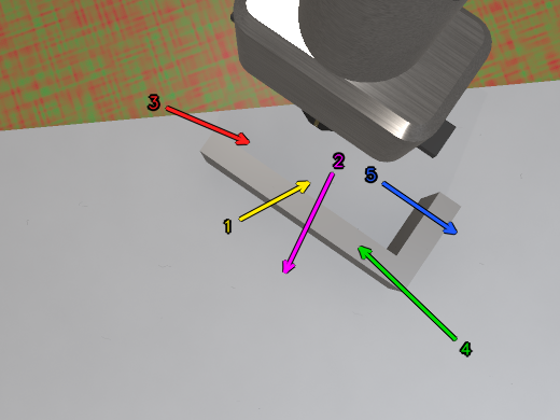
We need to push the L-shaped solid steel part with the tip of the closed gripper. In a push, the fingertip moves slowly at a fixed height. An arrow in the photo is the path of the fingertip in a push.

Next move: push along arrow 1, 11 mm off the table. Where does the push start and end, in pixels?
From [240, 219] to [307, 183]

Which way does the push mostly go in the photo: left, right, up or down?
right

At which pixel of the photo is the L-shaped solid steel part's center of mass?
[332, 217]

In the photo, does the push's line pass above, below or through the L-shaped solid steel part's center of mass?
Above it

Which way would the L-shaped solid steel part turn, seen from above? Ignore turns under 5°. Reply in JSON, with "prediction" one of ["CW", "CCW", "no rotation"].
{"prediction": "CW"}
